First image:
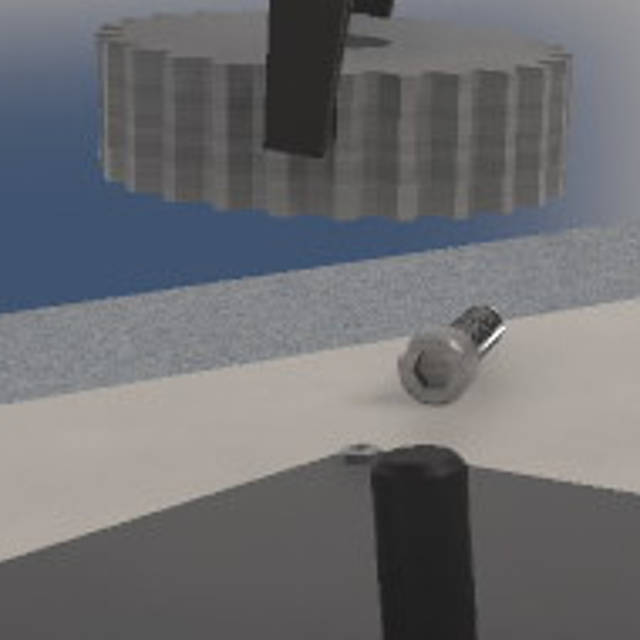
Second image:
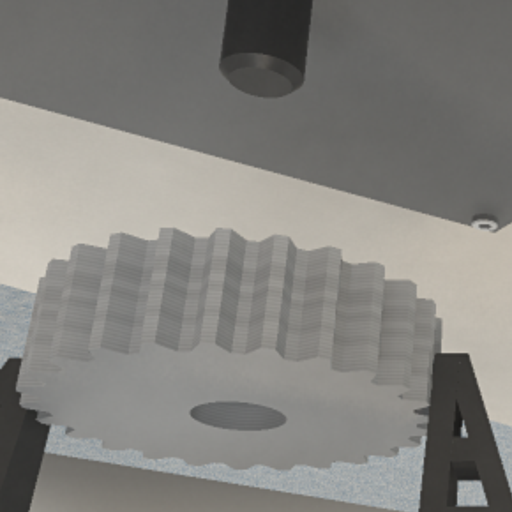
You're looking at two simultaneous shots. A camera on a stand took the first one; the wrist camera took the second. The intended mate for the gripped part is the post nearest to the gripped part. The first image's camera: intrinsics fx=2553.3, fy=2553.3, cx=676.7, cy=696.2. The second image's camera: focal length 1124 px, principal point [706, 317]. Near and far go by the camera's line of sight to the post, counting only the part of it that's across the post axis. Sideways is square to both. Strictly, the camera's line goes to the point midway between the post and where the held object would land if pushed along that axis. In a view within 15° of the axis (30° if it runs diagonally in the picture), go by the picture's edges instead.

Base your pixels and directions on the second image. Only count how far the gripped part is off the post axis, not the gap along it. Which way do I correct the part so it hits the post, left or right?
left

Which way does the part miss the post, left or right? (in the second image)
right

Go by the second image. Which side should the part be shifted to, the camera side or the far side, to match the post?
The camera side, 5.8 mm.

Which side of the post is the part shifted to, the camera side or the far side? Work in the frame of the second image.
The far side, 5.8 mm.

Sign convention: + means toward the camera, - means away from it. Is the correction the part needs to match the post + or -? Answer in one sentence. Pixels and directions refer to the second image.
The correction is +.

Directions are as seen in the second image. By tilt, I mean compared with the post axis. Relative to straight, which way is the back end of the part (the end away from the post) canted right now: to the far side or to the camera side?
Camera side

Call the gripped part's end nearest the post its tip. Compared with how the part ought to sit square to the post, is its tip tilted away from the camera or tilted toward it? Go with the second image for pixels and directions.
Away from the camera
